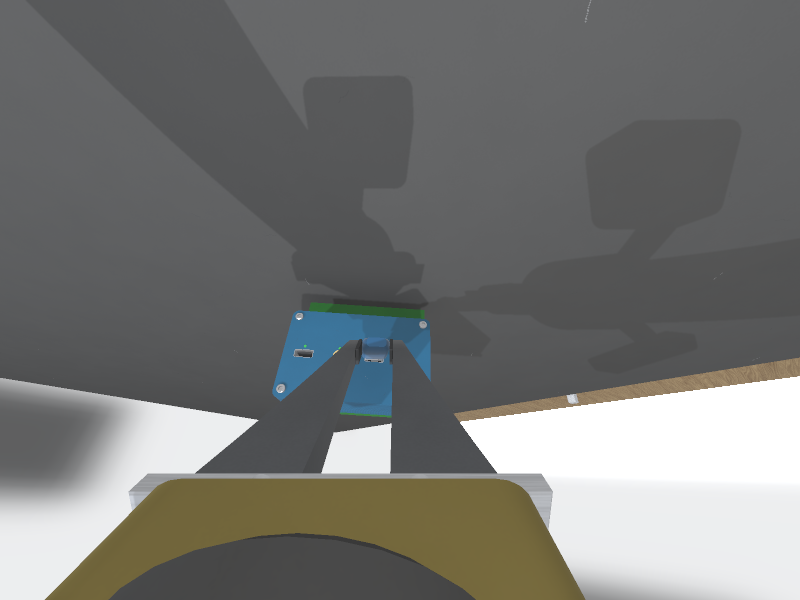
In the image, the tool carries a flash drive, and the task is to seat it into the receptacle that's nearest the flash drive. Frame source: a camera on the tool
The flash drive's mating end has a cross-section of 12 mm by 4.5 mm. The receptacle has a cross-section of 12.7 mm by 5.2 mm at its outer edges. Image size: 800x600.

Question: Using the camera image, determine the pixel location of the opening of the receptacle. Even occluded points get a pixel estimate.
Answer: (374, 358)
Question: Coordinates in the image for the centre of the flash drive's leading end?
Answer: (373, 357)
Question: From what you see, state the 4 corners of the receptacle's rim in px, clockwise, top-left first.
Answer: (365, 353), (383, 355), (382, 362), (364, 360)
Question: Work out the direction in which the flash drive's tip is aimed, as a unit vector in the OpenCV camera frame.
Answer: [-0.10, 0.37, 0.92]
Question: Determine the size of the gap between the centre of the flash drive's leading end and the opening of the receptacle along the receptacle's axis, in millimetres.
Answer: 7 mm
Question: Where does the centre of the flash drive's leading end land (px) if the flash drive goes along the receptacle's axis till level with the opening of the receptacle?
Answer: (374, 360)
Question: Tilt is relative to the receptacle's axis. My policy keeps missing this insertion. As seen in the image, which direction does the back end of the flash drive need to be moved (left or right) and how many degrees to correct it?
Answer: Left, 3 degrees
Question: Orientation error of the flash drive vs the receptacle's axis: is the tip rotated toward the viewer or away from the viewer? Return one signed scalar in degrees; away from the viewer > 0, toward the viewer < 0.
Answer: 10
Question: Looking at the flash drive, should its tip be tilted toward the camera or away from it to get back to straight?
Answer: toward
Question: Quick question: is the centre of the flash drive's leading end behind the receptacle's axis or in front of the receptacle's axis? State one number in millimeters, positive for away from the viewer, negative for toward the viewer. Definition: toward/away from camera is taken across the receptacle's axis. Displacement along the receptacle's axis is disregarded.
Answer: -2
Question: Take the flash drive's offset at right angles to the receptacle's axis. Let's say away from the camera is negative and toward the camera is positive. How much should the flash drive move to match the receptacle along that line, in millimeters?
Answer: -2 mm
